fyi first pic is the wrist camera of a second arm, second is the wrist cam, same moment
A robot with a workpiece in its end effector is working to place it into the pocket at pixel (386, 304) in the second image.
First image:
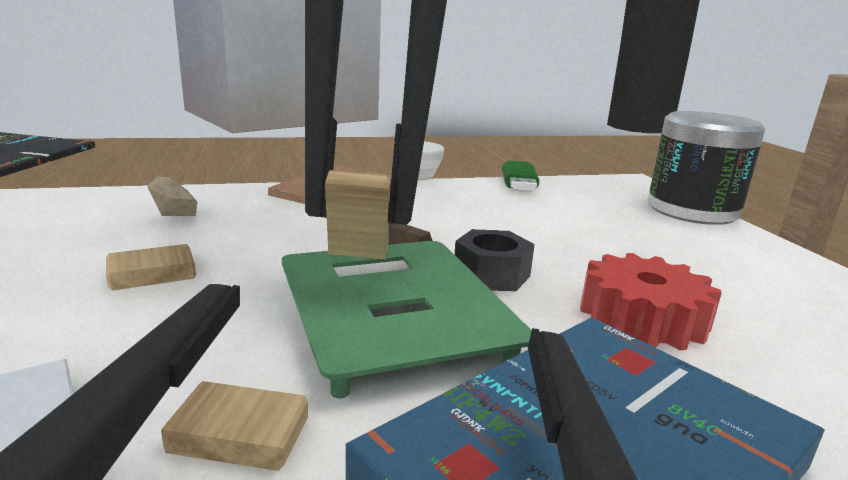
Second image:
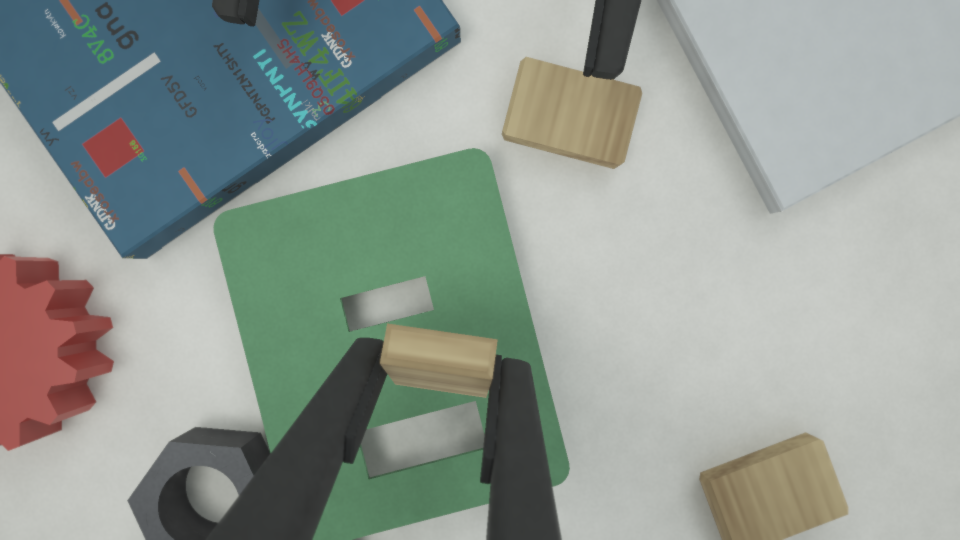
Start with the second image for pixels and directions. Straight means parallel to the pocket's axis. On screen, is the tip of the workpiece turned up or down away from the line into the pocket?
down
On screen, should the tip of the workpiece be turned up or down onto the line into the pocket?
up
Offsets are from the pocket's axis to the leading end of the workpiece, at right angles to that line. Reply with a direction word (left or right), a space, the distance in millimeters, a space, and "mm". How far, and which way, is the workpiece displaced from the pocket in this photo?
right 12.5 mm
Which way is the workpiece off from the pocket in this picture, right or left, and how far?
Right, 12.5 mm
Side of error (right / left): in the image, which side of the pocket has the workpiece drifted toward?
Right
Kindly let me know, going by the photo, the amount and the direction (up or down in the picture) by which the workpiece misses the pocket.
Down, 13.3 mm
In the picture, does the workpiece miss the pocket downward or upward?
It misses downward in the picture.
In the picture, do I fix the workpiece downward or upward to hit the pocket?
Fix it upward in the picture.
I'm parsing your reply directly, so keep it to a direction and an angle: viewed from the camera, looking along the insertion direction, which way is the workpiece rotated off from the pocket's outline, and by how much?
clockwise 22.8°
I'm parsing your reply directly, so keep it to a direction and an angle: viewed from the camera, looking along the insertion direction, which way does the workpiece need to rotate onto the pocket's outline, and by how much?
counterclockwise 22.8°
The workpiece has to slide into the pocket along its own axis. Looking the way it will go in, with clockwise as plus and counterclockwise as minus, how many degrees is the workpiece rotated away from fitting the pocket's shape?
+22.8°
